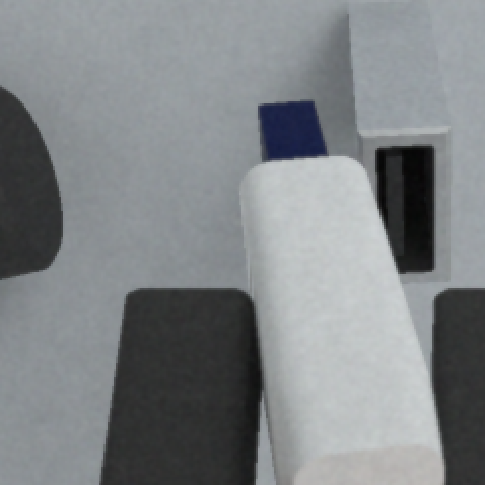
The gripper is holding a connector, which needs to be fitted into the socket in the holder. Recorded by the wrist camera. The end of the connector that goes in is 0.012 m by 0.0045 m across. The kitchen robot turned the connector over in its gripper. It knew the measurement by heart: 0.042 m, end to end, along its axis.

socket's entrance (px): x=406, y=212
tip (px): x=289, y=168
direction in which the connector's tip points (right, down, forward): [-0.17, -0.65, 0.74]
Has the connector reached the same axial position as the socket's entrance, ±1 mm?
yes
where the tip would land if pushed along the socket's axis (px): x=289, y=166
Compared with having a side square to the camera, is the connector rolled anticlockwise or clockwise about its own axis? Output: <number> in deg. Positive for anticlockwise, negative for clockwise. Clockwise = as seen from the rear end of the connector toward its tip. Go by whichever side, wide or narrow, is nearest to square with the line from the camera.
-8
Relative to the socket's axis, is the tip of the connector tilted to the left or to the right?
left
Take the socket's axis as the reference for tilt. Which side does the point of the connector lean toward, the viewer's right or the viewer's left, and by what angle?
The viewer's left, 6°
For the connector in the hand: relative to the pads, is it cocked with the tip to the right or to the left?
left
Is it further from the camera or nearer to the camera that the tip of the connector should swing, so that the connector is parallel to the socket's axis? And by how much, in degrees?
0°
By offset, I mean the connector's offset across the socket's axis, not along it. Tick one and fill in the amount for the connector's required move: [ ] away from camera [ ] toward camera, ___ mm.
Away from camera, 5 mm
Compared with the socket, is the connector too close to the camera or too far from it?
Too close
